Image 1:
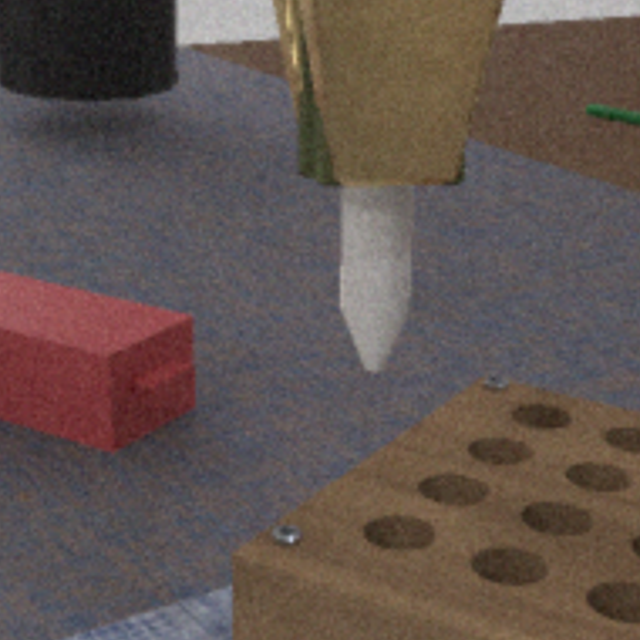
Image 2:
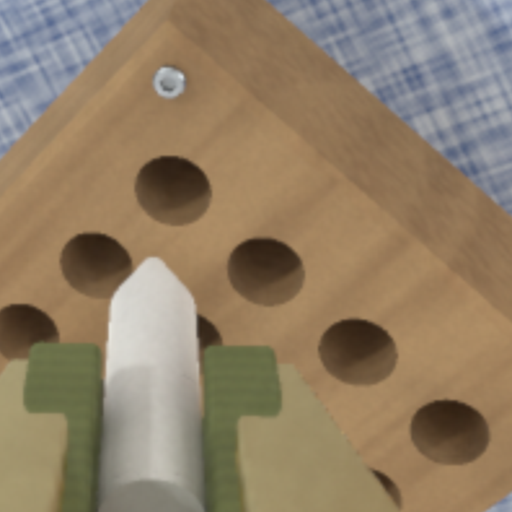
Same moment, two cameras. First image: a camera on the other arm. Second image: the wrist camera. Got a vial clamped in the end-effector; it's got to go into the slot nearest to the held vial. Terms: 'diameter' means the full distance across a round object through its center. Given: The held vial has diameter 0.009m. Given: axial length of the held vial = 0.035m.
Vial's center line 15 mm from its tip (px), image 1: (376, 253)
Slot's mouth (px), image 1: (400, 532)
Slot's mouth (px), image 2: (172, 191)
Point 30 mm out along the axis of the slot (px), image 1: (413, 327)
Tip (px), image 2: (153, 265)
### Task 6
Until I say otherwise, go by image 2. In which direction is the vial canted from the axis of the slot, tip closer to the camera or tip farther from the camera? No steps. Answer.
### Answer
Farther
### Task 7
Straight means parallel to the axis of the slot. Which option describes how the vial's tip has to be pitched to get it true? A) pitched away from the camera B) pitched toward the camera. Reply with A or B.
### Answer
B
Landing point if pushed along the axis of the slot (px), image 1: (365, 529)
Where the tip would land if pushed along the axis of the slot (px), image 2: (184, 160)
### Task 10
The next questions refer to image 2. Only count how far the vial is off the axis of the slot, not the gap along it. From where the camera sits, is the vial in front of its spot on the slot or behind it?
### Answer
in front
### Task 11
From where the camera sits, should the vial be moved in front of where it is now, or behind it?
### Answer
behind
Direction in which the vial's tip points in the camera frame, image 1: [0.00, 0.94, 0.35]
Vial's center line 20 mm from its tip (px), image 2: (152, 393)
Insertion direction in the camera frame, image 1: [-0.02, 0.87, 0.50]
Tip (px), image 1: (374, 369)
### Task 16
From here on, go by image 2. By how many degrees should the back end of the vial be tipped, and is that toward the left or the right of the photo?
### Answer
9°, toward the left.
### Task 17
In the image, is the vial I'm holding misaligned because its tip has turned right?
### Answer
No
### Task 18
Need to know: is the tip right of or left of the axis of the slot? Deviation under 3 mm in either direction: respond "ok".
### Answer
ok
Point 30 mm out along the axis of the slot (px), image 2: (129, 335)
